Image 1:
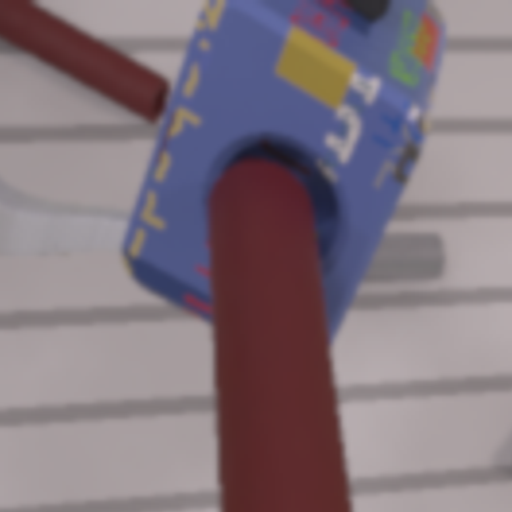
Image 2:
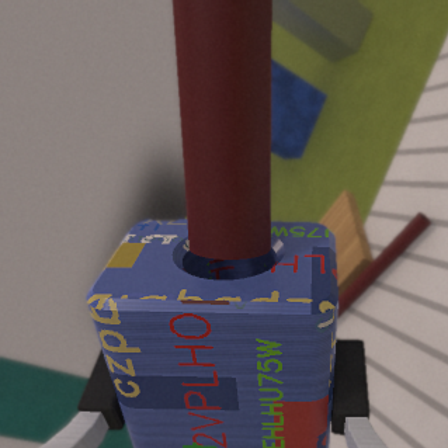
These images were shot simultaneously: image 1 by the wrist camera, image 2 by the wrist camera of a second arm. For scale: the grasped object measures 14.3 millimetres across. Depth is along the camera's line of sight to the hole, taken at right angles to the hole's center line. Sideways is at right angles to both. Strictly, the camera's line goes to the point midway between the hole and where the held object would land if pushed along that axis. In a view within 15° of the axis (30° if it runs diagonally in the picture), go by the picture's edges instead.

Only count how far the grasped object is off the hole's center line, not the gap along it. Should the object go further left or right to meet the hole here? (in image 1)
right
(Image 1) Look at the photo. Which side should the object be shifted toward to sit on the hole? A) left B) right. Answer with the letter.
B
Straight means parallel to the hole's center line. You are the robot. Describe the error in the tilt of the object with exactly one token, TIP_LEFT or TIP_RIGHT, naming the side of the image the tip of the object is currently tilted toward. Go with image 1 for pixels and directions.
TIP_LEFT
